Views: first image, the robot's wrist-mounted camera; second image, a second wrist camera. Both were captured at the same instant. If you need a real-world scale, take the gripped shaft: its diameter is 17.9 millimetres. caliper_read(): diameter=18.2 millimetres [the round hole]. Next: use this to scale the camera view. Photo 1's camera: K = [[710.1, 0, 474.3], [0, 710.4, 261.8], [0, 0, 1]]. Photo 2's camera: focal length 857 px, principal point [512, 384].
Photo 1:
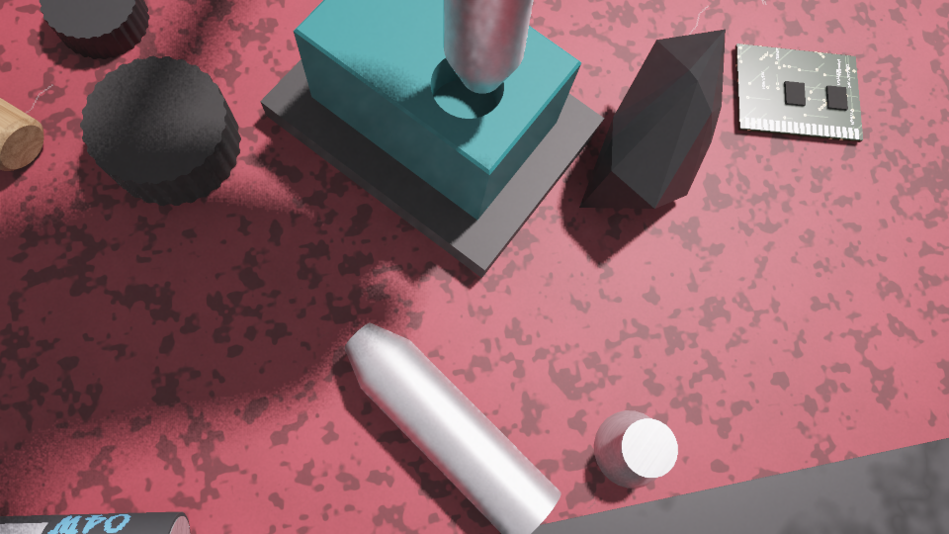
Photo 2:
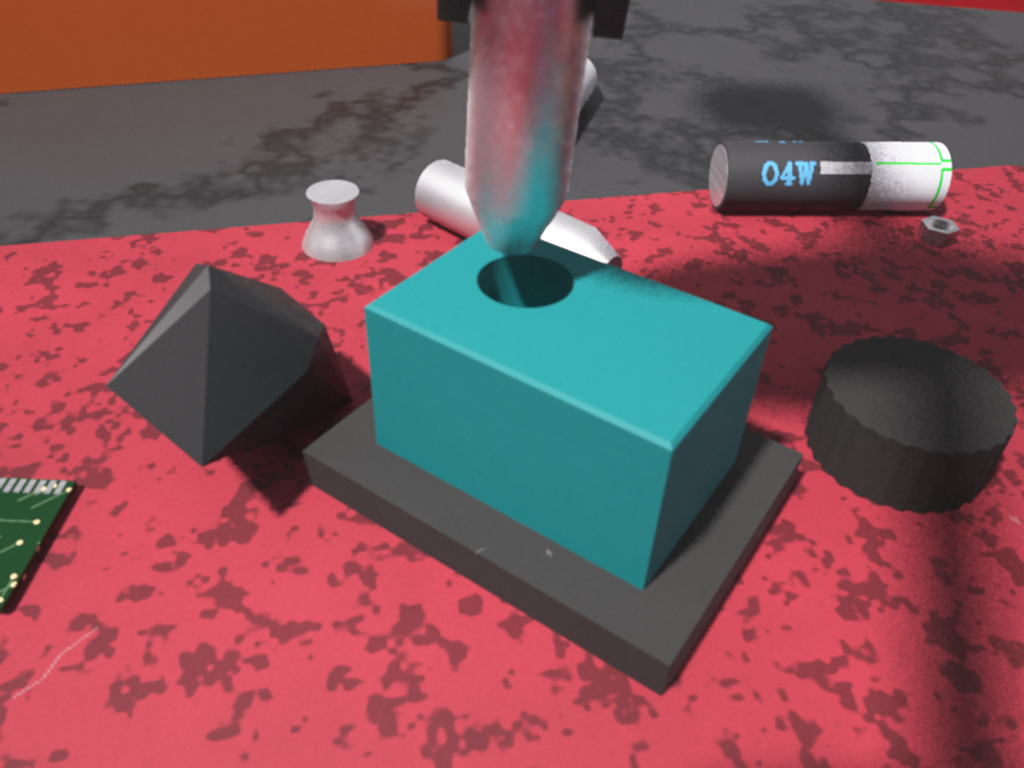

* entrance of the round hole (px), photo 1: [467, 84]
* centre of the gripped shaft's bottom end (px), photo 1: [481, 76]
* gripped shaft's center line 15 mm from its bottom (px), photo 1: [485, 34]
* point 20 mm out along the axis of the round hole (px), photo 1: [474, 38]
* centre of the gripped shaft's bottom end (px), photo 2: [511, 239]
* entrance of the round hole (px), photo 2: [525, 280]
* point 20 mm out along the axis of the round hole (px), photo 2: [530, 181]
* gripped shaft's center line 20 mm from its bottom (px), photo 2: [520, 139]
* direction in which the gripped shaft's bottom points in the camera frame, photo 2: [-0.08, 0.71, 0.70]
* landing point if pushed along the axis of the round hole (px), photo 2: [510, 274]
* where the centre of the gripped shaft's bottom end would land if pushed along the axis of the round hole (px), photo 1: [478, 92]
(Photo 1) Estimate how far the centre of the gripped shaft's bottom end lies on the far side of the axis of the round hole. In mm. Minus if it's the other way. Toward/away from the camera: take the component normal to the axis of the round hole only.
-1.4
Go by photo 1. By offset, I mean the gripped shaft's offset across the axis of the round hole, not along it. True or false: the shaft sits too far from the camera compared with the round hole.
False
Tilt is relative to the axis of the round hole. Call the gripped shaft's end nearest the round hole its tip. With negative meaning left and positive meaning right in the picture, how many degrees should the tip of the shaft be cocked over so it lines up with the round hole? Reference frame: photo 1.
-3°
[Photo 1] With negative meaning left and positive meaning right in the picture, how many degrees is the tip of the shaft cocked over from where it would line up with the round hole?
3°
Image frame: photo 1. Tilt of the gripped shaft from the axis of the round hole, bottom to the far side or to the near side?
near side
